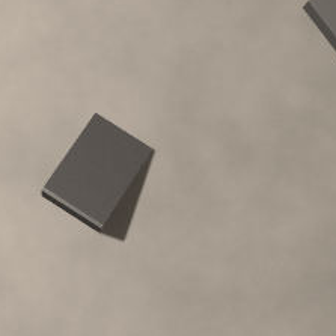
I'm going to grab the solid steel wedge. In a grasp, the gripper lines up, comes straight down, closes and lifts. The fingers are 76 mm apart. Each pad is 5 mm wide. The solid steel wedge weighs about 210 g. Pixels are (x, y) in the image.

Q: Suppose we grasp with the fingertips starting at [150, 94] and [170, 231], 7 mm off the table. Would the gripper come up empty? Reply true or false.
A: true
